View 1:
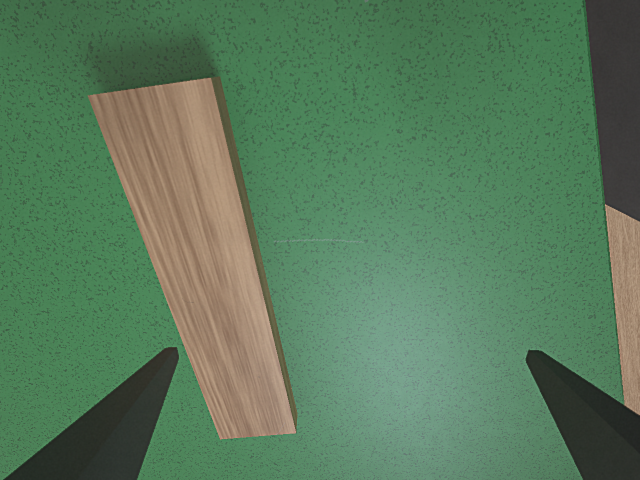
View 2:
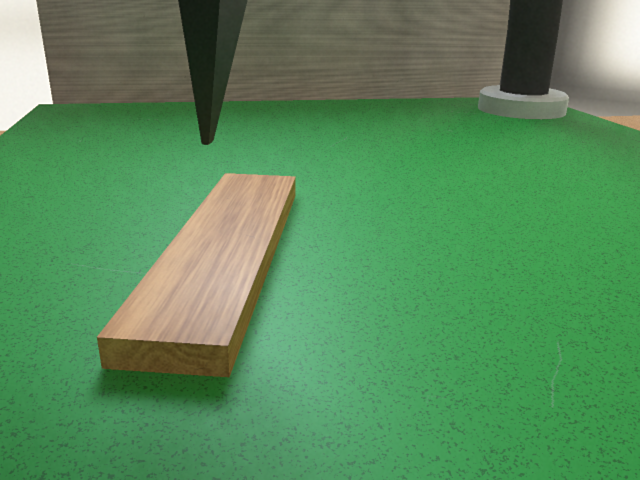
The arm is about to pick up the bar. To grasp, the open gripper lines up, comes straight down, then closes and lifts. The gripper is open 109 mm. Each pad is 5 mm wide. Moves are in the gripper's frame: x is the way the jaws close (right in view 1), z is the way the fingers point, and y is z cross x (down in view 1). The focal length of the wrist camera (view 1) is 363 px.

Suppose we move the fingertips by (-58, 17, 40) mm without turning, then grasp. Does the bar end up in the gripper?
No.

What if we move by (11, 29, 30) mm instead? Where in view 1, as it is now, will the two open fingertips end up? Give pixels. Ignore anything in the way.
(241, 353) and (500, 355)

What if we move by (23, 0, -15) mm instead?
(240, 391) and (637, 394)
